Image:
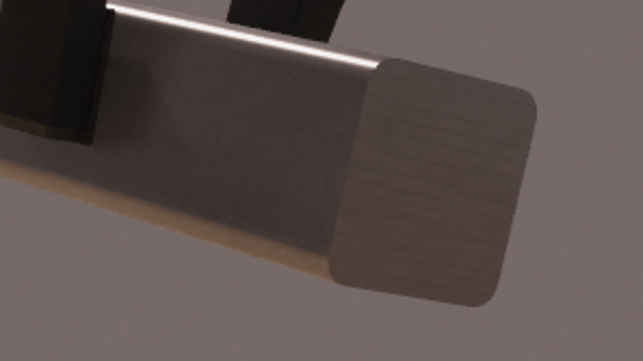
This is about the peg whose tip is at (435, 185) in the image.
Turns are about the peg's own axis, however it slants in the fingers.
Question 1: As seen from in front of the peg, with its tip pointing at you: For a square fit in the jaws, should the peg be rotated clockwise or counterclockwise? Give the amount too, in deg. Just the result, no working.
counterclockwise, 3°

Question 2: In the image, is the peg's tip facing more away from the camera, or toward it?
toward
